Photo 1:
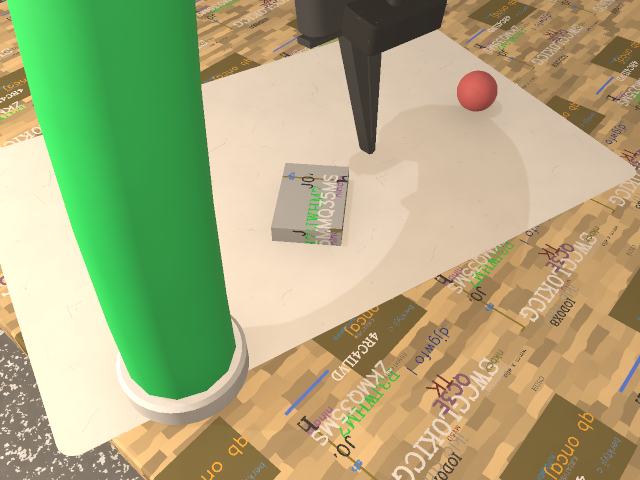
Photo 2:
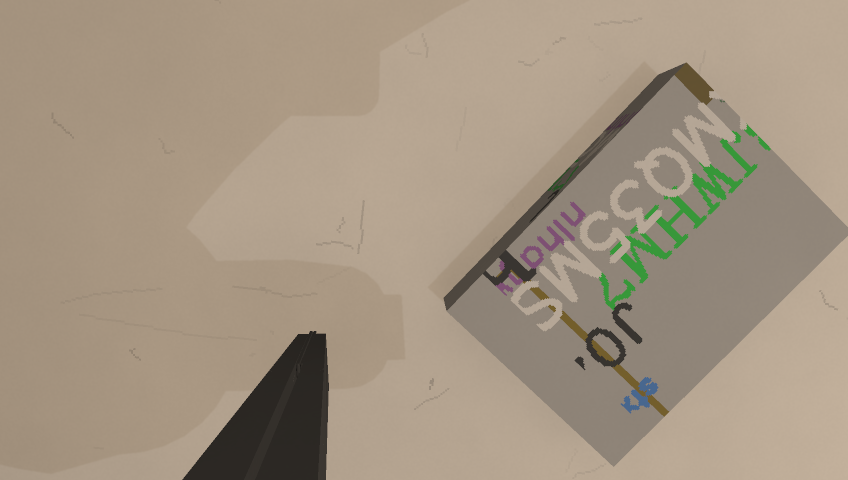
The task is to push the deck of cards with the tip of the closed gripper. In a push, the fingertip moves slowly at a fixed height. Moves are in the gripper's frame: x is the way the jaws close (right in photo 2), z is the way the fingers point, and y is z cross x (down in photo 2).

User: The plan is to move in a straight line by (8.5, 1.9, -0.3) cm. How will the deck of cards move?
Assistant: It slides, and turns counterclockwise by about 25° (seen from above).
